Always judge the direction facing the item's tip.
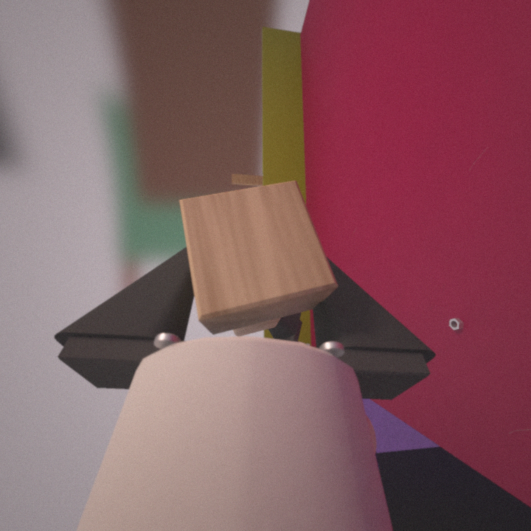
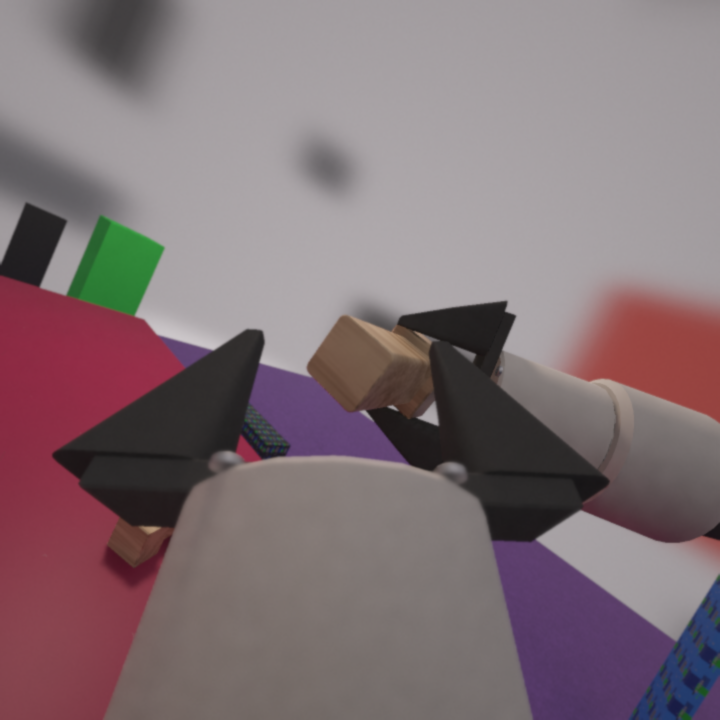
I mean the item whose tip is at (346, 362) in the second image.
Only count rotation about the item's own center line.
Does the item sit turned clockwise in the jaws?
Yes

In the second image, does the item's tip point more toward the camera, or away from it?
Toward

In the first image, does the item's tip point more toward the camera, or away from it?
Away
